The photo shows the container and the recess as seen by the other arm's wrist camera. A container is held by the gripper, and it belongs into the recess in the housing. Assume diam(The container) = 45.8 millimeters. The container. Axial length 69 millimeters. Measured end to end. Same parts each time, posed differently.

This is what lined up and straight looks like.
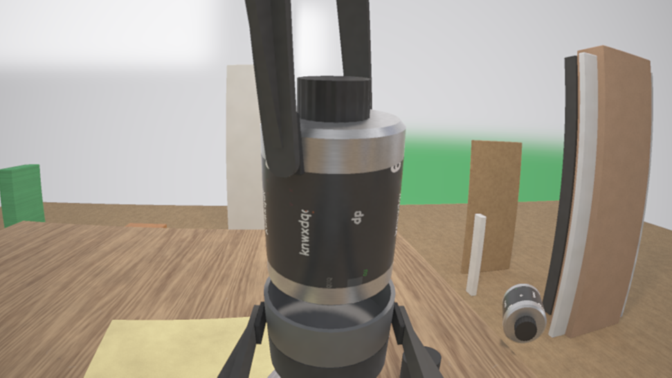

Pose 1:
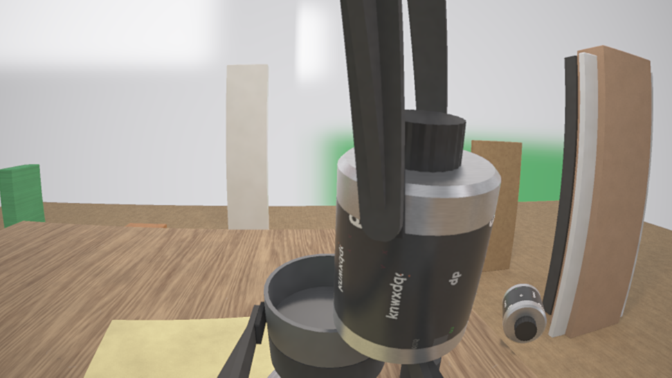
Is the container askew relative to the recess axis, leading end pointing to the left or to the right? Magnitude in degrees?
0°
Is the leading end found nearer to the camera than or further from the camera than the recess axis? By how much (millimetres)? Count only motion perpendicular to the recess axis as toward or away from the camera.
nearer, 16 mm

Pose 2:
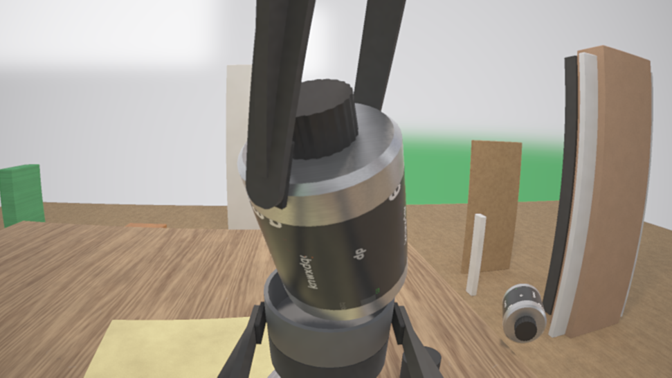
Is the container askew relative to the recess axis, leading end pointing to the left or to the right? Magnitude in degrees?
right, 10°
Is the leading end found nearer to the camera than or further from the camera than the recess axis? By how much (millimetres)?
nearer, 1 mm

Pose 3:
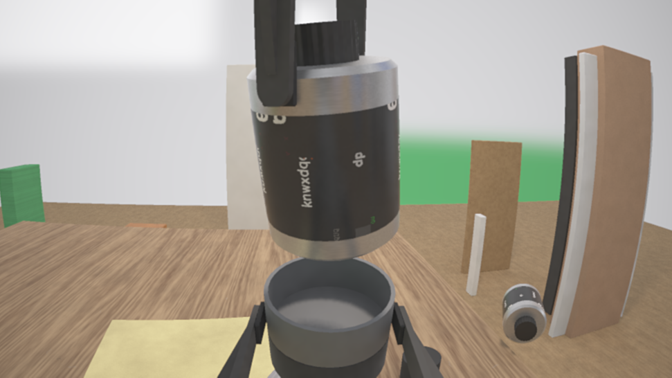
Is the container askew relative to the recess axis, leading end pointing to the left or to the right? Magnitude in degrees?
right, 5°
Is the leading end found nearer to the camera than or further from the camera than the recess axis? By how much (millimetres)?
further, 2 mm

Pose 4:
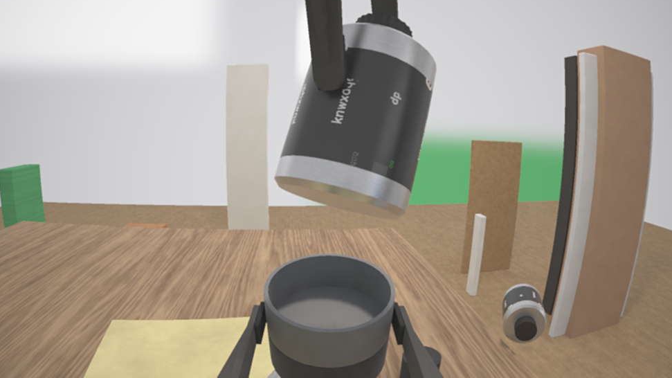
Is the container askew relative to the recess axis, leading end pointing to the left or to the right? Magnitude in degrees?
left, 14°
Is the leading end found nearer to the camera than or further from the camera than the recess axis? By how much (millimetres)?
nearer, 1 mm

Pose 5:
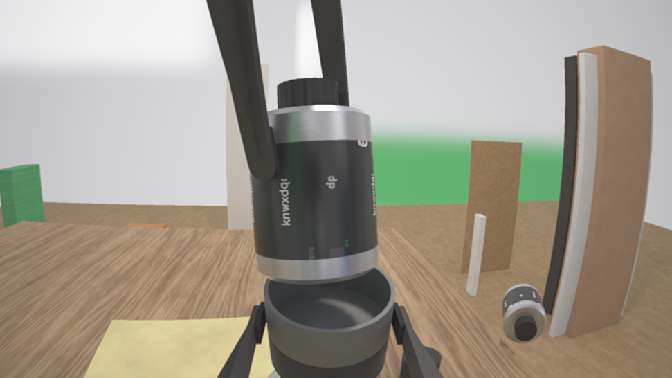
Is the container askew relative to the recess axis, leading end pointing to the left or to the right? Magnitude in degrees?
right, 4°
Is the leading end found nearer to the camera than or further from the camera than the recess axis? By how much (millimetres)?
further, 2 mm

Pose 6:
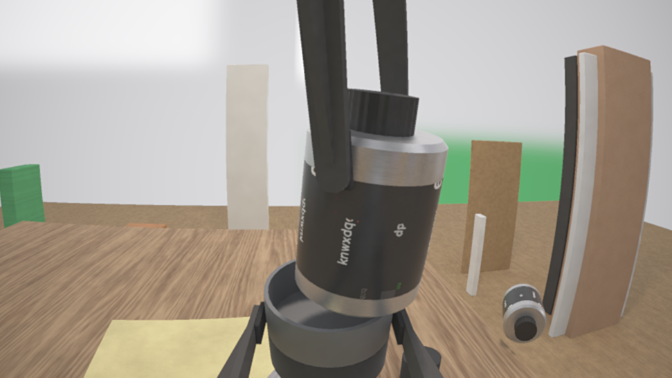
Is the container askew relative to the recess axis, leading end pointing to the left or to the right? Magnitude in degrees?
left, 5°
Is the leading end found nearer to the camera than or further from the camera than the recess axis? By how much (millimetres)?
nearer, 2 mm

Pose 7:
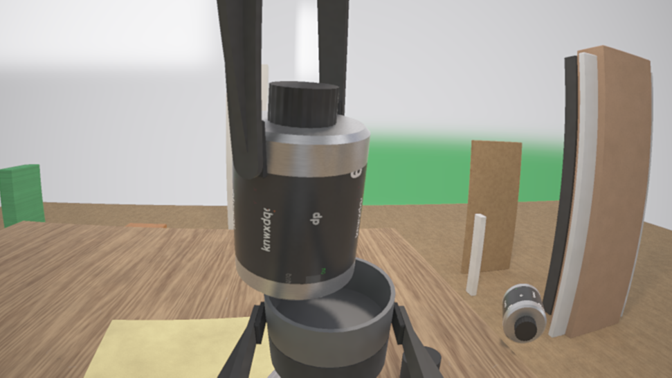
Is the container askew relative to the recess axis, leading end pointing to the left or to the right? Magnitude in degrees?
left, 3°
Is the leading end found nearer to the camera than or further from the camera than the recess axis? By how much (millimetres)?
further, 6 mm
